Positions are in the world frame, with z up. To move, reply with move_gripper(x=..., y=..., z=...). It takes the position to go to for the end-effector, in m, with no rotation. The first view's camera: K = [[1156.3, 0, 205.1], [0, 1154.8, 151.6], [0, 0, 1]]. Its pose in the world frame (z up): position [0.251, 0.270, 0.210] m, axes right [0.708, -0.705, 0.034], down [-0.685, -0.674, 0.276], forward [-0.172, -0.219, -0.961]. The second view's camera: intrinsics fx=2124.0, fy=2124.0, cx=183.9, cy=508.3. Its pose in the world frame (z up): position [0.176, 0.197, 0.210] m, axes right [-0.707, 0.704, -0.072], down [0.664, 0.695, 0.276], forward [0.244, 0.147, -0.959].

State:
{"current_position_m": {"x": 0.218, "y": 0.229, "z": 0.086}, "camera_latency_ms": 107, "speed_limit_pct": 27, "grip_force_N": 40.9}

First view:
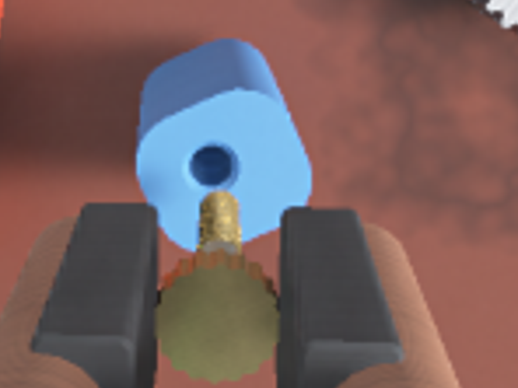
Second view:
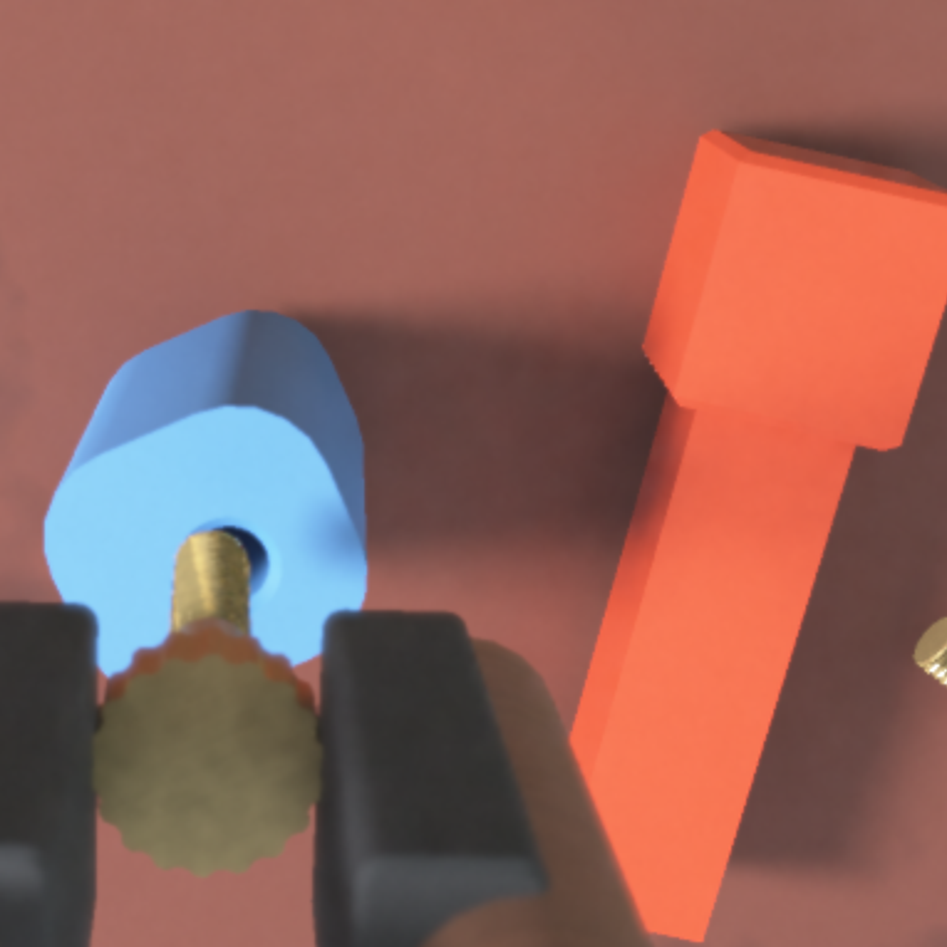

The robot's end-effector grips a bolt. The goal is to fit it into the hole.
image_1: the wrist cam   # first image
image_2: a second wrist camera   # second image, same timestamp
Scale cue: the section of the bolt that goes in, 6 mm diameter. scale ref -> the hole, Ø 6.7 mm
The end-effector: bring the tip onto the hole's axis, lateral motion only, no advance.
move_gripper(x=0.220, y=0.232, z=0.086)
